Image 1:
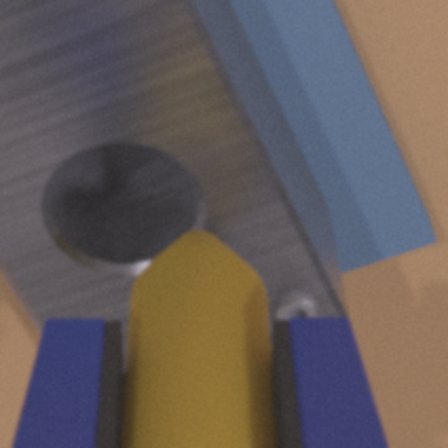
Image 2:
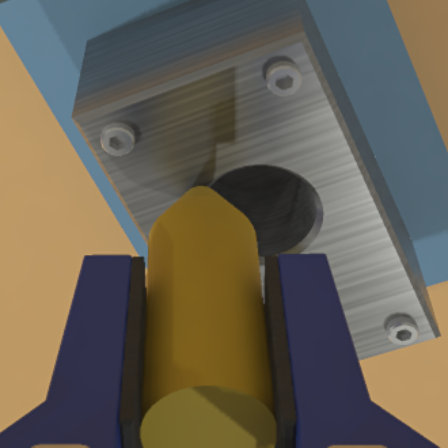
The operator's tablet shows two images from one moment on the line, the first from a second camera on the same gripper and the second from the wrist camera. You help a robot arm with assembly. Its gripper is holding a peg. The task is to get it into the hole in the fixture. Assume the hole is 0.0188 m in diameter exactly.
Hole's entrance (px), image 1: [123, 210]
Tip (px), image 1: [198, 247]
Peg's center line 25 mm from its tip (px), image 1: [198, 403]
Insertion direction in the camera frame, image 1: [0.03, -0.42, 0.91]
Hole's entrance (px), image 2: [258, 216]
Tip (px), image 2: [200, 199]
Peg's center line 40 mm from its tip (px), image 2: [208, 422]
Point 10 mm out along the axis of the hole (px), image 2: [263, 261]
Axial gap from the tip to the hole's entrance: 1.4 mm
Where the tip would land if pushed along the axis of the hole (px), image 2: [200, 193]
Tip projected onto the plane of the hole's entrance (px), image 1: [198, 239]
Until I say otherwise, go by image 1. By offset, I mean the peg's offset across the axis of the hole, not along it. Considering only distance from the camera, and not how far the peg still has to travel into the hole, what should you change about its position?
Move it closer to the camera
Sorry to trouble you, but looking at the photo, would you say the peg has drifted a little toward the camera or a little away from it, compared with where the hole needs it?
away
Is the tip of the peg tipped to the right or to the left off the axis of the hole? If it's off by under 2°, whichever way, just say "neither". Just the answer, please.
neither
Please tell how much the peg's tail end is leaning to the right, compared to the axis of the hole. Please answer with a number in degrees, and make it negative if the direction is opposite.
-0.7
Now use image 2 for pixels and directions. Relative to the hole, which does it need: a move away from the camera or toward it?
away
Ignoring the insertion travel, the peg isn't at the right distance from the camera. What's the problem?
It's too close to the camera.
